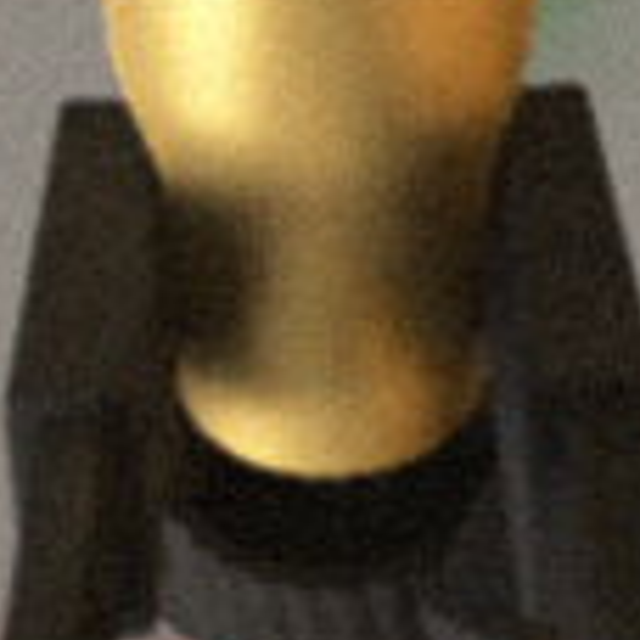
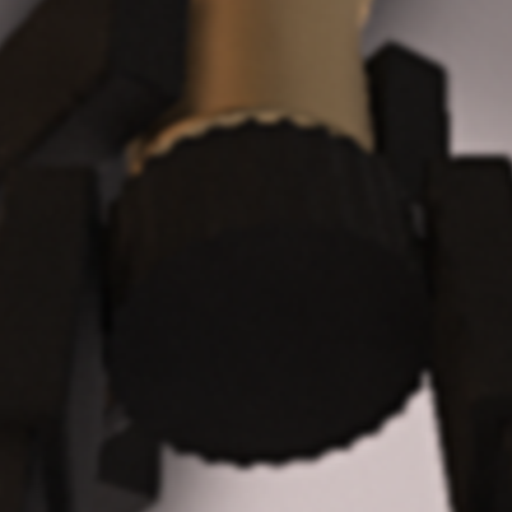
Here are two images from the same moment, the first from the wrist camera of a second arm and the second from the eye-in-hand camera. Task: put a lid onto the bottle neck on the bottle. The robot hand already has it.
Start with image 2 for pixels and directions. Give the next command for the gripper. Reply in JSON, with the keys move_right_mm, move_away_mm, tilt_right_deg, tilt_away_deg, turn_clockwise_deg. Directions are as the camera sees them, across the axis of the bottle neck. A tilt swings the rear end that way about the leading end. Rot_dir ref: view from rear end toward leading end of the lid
{"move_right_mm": 0.0, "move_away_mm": 0.0, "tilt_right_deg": -4, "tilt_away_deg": 11, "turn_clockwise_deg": 0}
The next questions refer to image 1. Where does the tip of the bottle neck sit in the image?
(332, 370)
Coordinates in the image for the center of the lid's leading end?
(334, 429)
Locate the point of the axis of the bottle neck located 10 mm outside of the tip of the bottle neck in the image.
(335, 466)
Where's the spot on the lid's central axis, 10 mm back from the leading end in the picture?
(344, 502)
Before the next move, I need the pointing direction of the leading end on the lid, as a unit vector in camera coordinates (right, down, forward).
[-0.08, -0.70, -0.71]
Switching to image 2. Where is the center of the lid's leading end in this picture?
(256, 245)
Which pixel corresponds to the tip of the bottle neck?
(253, 194)
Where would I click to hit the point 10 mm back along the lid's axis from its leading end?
(268, 319)
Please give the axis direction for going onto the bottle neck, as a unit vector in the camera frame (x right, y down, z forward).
[-0.03, -0.76, 0.65]
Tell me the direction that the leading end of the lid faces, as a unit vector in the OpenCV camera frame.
[-0.09, -0.62, 0.78]
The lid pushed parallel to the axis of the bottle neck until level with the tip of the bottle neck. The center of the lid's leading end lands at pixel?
(253, 194)
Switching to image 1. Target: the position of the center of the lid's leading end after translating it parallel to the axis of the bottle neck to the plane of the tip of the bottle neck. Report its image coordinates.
(332, 370)
